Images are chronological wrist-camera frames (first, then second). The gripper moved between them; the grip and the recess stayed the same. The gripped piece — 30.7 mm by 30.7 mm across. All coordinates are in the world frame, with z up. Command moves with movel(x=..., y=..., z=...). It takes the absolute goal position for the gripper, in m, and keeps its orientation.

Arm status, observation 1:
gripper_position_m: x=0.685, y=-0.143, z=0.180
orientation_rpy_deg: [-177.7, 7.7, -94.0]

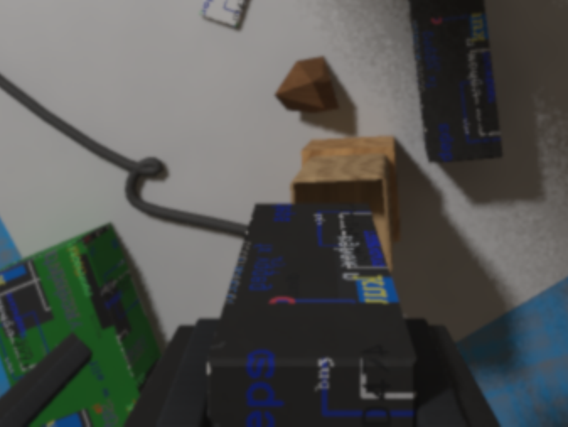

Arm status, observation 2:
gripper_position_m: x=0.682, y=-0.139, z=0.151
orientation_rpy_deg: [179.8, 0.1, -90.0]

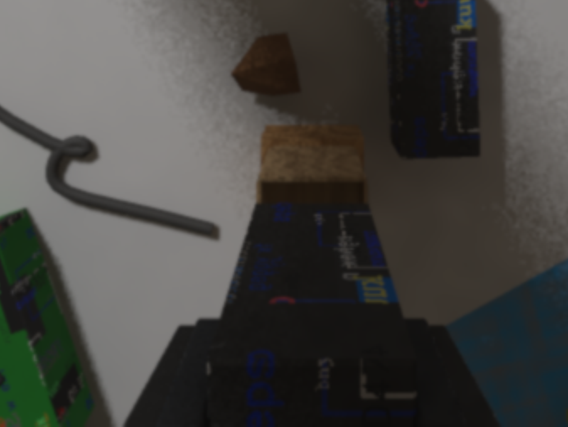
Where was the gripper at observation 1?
x=0.685, y=-0.143, z=0.180
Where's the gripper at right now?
x=0.682, y=-0.139, z=0.151
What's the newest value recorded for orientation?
[179.8, 0.1, -90.0]
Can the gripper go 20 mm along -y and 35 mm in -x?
movel(x=0.647, y=-0.159, z=0.151)
